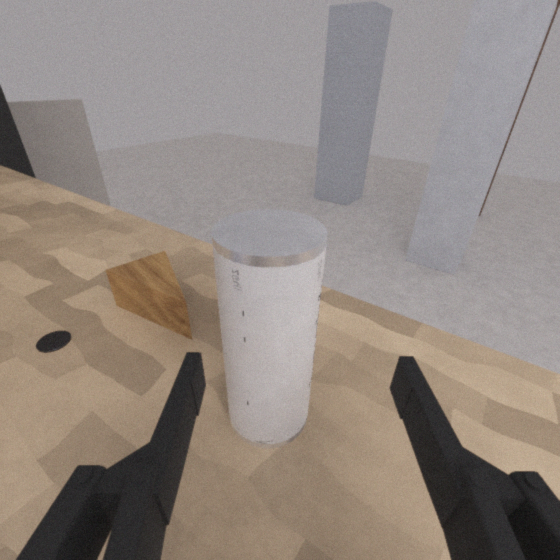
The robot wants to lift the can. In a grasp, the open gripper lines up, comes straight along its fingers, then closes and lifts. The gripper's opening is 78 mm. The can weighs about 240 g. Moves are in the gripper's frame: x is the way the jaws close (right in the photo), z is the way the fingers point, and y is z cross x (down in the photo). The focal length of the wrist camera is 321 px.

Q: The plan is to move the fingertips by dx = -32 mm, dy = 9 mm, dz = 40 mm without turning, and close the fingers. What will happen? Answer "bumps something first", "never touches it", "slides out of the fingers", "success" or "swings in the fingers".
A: bumps something first

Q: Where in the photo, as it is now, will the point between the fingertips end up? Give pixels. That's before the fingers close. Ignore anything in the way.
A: [234, 322]

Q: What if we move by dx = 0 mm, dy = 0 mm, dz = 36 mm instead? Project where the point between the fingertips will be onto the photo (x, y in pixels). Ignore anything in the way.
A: [295, 316]

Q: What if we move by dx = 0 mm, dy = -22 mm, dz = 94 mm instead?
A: [293, 229]

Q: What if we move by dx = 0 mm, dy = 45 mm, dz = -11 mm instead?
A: [294, 457]

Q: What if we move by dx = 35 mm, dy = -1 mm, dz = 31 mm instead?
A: [367, 322]

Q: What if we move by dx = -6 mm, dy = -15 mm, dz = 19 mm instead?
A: [284, 312]

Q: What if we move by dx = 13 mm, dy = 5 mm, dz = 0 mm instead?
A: [328, 378]

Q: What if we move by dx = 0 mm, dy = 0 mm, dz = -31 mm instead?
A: [303, 444]

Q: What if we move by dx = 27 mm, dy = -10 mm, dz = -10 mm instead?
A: [374, 374]
